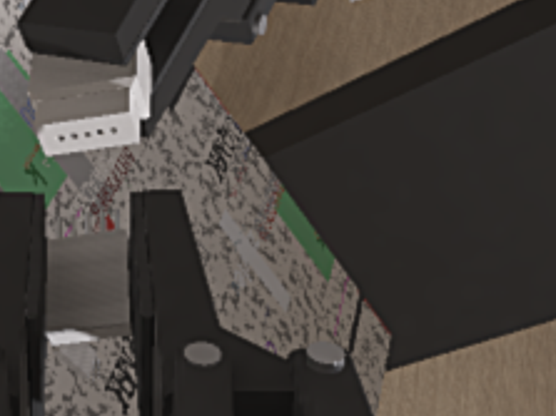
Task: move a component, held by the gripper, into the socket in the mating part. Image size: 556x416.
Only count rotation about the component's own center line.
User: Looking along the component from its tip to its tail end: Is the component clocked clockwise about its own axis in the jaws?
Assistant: Yes
